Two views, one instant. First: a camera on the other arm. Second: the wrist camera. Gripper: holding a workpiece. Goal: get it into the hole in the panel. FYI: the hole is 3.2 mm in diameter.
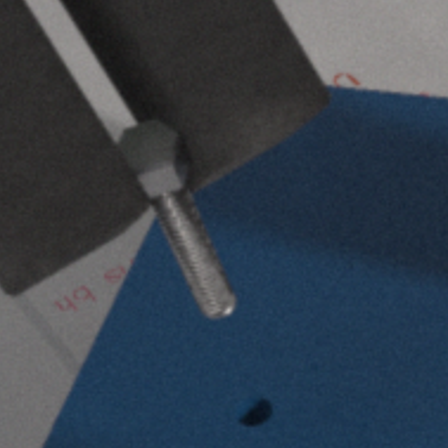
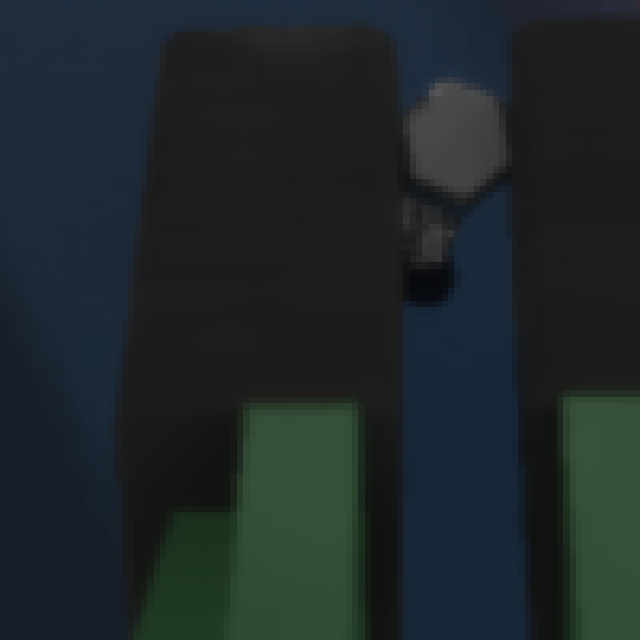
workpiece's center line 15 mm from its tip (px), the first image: (162, 180)
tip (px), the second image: (423, 234)

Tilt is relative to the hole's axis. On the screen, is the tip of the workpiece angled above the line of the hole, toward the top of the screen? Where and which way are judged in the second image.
No

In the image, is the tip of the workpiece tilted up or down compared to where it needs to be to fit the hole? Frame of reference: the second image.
down

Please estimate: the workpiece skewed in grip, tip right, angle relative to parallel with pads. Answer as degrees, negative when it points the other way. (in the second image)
-5
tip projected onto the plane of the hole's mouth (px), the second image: (426, 273)
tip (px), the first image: (217, 303)
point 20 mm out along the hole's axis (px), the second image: (420, 216)
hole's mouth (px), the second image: (425, 275)
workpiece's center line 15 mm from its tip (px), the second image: (449, 162)
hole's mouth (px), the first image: (254, 411)

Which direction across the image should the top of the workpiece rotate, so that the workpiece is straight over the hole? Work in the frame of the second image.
Left

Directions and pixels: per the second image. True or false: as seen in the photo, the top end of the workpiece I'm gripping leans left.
False
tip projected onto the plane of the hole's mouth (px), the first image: (254, 412)
